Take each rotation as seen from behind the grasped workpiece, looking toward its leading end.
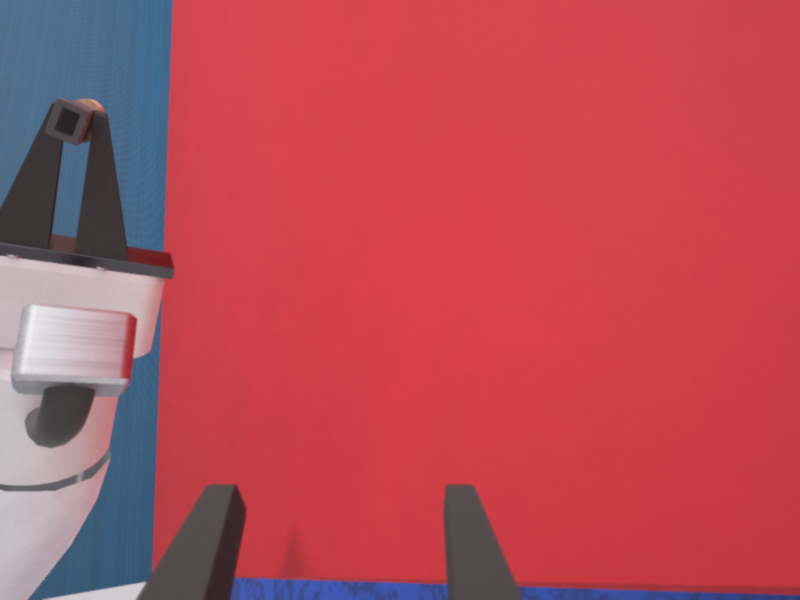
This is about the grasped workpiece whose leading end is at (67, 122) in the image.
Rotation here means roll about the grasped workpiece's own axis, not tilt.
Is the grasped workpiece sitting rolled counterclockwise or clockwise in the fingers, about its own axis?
counterclockwise
